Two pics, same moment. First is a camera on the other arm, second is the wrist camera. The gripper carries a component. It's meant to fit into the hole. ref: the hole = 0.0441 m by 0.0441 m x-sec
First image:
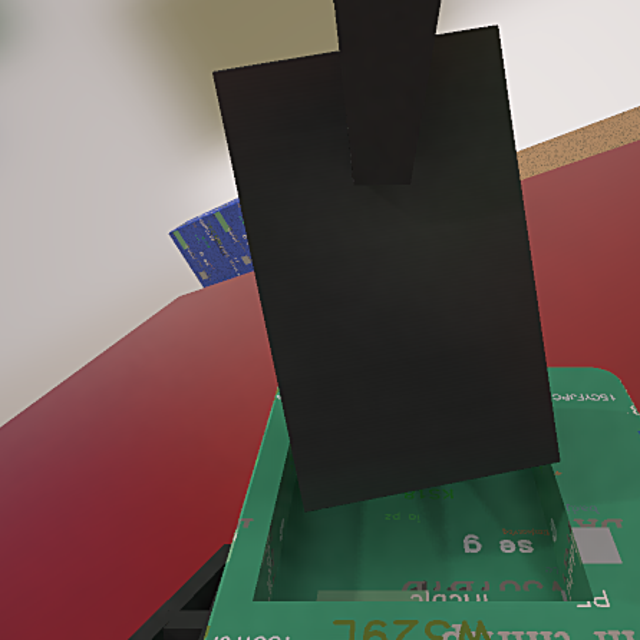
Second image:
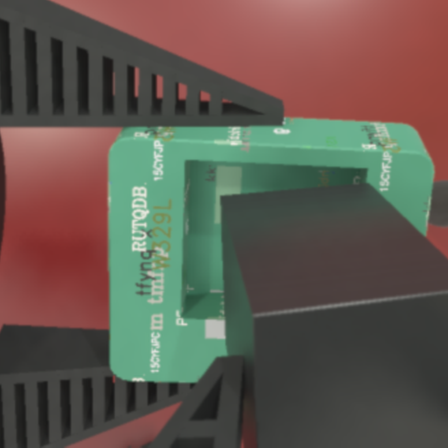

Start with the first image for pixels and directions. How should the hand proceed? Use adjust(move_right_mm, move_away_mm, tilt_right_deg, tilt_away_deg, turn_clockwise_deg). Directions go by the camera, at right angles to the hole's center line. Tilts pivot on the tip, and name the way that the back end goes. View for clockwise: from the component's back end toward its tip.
adjust(-0.1, -6.3, 11, -9, 4)

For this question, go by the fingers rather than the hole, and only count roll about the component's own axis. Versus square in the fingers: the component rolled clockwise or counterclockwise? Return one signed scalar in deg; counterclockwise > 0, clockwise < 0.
+1
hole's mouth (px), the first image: (419,487)
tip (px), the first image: (421,430)
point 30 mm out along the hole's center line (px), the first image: (424,315)
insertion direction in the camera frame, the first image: [-0.02, 0.95, 0.32]
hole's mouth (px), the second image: (271,245)
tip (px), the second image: (297,261)
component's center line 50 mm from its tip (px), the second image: (353,375)
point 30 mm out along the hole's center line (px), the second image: (270,322)
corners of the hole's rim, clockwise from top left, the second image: (184,159), (368,168), (352,324), (180,318)
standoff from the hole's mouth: 0.61 cm
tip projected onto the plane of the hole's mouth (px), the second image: (297,247)
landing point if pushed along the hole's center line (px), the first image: (421,462)

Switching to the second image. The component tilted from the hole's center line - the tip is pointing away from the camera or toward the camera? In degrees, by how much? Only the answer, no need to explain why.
away, 10 deg

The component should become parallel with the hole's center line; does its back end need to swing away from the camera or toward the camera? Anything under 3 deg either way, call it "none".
away
